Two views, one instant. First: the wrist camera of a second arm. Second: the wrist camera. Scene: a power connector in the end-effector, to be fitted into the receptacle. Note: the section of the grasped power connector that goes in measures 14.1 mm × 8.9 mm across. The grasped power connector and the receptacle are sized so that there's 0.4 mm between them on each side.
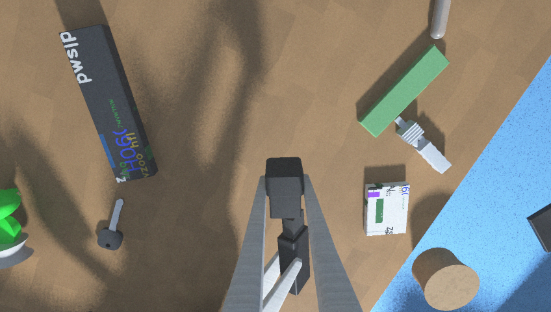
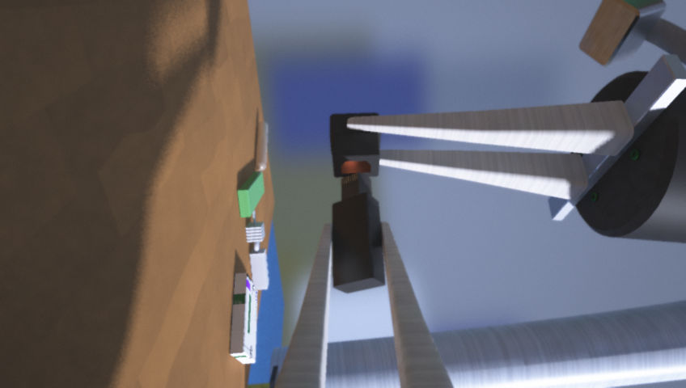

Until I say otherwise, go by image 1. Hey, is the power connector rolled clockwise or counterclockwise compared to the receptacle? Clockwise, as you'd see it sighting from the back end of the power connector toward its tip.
counterclockwise
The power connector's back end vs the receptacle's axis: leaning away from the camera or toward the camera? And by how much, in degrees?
toward, 1 degree
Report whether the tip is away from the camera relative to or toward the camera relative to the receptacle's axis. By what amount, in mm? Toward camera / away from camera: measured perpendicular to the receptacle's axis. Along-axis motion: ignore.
away, 1.2 mm
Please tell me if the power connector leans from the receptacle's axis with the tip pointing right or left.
left
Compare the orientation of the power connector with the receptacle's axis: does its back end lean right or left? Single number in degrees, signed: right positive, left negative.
2
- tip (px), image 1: [291, 212]
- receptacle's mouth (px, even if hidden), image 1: [285, 207]
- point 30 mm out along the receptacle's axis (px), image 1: [286, 248]
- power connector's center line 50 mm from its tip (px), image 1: [295, 277]
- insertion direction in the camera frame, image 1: [-0.04, -0.92, -0.38]
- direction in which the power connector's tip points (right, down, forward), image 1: [-0.07, -0.93, -0.37]
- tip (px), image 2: [354, 179]
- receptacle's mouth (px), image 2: [356, 167]
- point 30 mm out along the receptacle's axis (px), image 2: [357, 220]
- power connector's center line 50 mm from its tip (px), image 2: [358, 276]
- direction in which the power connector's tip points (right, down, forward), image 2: [-0.02, -0.86, 0.52]
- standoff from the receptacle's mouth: 4.4 mm
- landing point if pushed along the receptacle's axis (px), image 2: [353, 172]
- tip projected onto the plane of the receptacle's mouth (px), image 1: [291, 206]
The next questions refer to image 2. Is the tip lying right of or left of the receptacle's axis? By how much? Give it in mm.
left, 1.2 mm
